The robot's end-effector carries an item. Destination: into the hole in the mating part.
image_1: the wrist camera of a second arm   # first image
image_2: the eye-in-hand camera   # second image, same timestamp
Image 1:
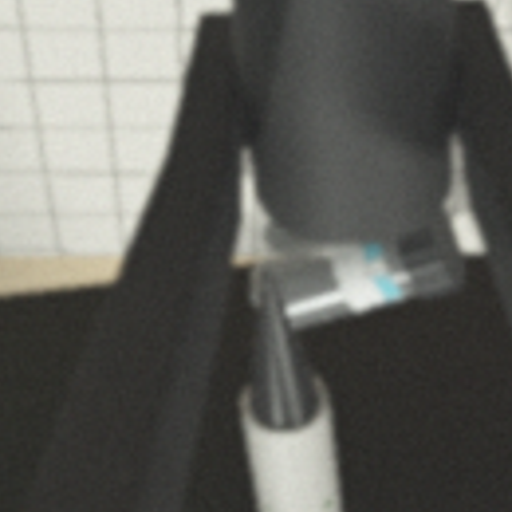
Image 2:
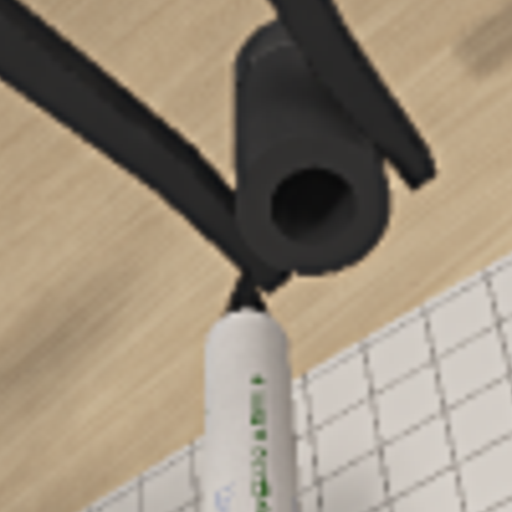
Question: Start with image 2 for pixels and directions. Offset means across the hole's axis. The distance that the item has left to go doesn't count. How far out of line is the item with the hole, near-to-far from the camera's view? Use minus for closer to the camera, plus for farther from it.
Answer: +3.6 mm
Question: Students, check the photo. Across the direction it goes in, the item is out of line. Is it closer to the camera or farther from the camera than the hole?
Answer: Farther
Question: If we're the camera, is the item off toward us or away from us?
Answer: away from us
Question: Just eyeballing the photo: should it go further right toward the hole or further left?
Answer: It should go further right.
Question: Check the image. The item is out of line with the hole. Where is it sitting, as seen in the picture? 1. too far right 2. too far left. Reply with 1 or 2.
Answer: 2
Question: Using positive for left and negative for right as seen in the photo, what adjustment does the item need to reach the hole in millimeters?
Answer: -9.9 mm
